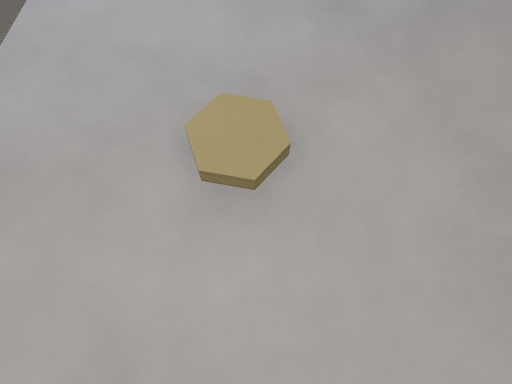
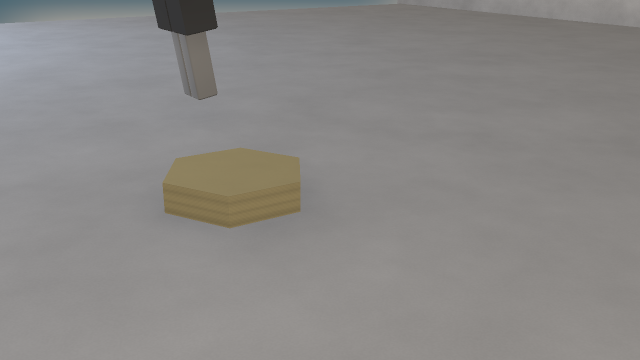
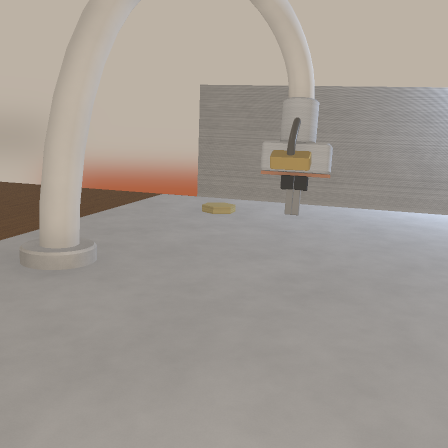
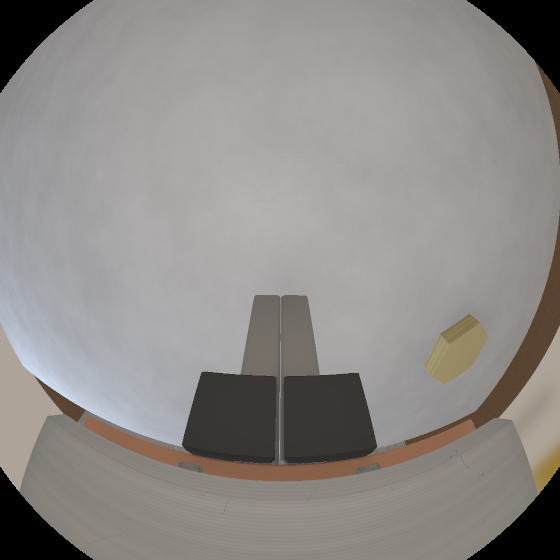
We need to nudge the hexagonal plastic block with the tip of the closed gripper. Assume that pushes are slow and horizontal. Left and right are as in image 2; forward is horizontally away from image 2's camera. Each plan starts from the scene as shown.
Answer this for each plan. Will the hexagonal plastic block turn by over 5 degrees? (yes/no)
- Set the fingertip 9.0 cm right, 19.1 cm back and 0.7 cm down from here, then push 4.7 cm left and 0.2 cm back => yes
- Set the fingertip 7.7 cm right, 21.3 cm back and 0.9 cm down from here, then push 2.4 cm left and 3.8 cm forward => no
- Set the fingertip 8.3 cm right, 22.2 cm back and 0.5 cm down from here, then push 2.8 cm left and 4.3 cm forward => no
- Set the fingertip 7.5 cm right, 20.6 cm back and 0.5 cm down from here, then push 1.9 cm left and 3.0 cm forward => no
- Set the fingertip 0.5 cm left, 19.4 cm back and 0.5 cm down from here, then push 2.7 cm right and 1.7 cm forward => no
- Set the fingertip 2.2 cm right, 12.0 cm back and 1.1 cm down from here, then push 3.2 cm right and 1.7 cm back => yes
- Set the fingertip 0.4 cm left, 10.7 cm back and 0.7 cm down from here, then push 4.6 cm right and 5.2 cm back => no
